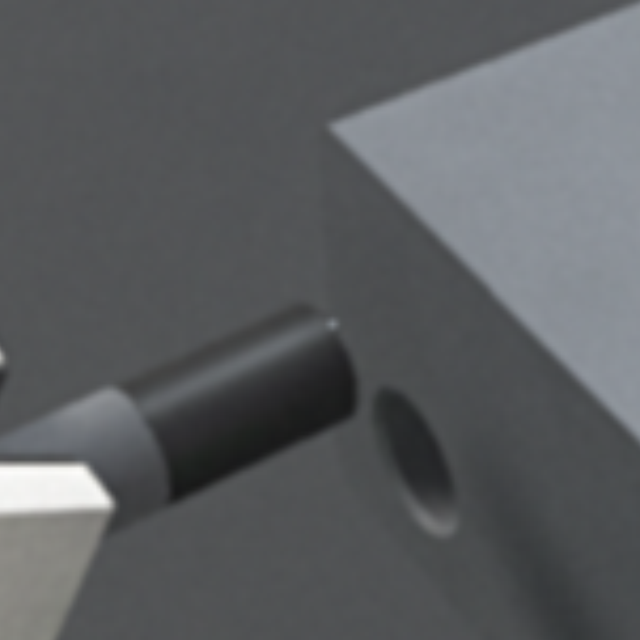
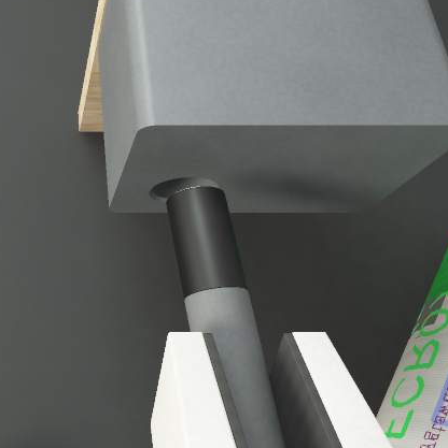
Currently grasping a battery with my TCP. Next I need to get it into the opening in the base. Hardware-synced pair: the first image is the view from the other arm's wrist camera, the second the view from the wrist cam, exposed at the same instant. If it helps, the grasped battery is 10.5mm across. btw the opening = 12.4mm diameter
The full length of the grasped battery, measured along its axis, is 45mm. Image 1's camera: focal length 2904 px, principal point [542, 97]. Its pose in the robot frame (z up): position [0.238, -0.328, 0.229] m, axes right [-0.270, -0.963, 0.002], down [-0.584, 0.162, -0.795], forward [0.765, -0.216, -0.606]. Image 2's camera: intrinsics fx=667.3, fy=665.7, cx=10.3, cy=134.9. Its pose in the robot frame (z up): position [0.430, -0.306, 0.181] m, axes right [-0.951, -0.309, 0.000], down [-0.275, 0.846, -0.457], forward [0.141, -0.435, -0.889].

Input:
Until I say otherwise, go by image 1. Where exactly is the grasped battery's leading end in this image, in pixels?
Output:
[326, 359]
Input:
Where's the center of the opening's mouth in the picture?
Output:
[414, 461]
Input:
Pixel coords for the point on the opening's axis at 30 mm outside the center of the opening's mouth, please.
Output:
[98, 606]
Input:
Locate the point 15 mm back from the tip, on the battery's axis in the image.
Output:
[169, 433]
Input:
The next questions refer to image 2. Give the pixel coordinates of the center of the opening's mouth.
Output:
[183, 190]
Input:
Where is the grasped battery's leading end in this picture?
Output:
[194, 197]
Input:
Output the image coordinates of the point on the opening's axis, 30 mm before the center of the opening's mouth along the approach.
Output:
[202, 342]
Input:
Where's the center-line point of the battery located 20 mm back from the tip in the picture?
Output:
[218, 306]
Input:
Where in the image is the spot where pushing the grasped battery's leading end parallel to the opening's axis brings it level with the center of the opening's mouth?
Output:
[190, 162]
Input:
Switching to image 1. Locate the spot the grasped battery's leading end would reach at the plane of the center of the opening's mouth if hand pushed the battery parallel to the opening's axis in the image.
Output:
[397, 328]
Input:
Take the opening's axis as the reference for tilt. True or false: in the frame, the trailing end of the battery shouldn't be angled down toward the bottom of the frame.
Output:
True
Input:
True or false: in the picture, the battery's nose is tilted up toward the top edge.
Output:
True
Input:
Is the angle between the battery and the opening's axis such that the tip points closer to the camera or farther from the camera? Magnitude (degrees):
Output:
4 degrees farther
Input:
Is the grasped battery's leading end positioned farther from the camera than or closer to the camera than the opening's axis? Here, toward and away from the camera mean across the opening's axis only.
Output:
closer
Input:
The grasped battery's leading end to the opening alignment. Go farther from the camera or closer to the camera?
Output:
farther
